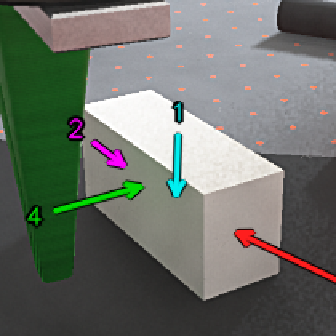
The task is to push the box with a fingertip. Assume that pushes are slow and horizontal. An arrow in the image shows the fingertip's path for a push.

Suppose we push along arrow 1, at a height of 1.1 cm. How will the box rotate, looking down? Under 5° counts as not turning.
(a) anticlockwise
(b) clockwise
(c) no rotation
a
